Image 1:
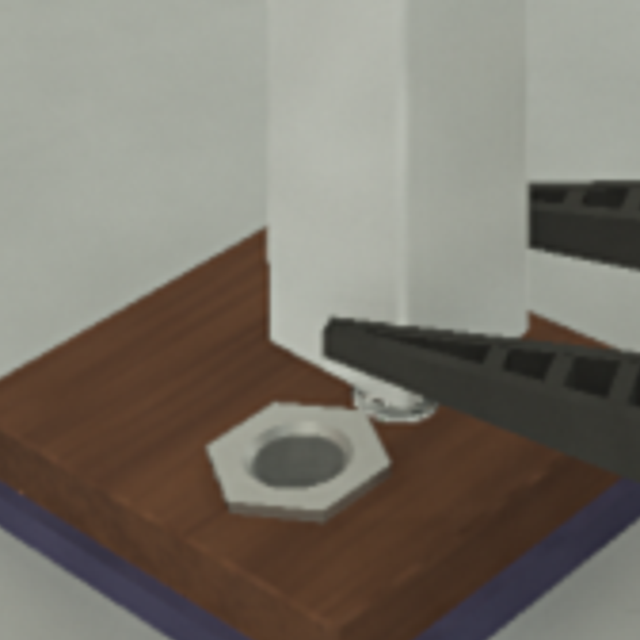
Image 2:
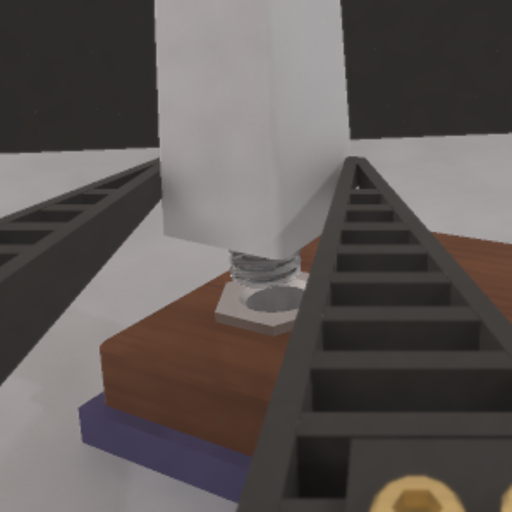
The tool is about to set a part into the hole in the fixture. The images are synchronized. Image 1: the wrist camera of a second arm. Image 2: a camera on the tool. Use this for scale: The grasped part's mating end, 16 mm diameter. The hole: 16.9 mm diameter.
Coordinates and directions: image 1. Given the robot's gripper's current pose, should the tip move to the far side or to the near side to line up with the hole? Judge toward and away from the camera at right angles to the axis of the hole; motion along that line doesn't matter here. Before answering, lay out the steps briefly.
Image 1: tip at (398, 396), hole at (297, 454)
Image 2: tip at (266, 272), hole at (278, 294)
Let g be the gap along the axis, d the offset away from image 1's camera, and s the offset to the right in image 1
s ≈ 18.3 mm
In image 1 it looks 7.6 mm out along the axis: 0.81 g + 0.58 d - 0.02 s = 7.6
In image 2 it looks -2.6 mm across the axis (right is positive): 0.98 d + 0.19 s = -2.6
Solving: g = 14.3 mm, d = -6.2 mm
=> far side

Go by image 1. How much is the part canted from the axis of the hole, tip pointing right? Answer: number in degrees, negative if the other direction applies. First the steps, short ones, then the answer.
Tip at (398, 396)
50 mm back along its center line: (397, 108)
If it were straight, that would be at (381, 107)
The difference has a component of 15.8 px right
At about 6.81 px/mm, that's 15.8 / 6.81 = 2.3 mm
Its top leans asin(2.3 / 50) = 3° that way, so its tip points left
=> -3

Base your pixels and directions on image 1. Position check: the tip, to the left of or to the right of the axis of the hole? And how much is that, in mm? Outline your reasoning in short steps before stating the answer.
Tip at (398, 396), hole at (297, 454)
Gap along the axis ≈ 14.4 mm
Pushed straight in, it lands at (402, 466)
Its miss has a component of 103.7 px right
Scale that way ≈ 5.67 px/mm
Offset = 103.7 / 5.67 = 18.3 mm
=> right, 18.3 mm

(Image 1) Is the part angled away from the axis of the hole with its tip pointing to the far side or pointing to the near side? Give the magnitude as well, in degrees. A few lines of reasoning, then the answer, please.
Tip at (398, 396)
50 mm back along its center line: (397, 108)
If it were straight, that would be at (381, 107)
The difference has a component of 2.2 px to the near side
At about 3.1 px/mm, that's 2.2 / 3.1 = 0.7 mm
Its top leans asin(0.7 / 50) = 1° that way, so its tip points to the far side
=> far side, 1°
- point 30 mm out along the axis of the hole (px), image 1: (280, 304)
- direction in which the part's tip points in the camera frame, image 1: [0.03, 0.69, 0.73]
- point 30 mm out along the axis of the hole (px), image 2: (273, 182)
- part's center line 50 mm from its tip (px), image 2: (254, 50)
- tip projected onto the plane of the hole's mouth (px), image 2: (268, 331)
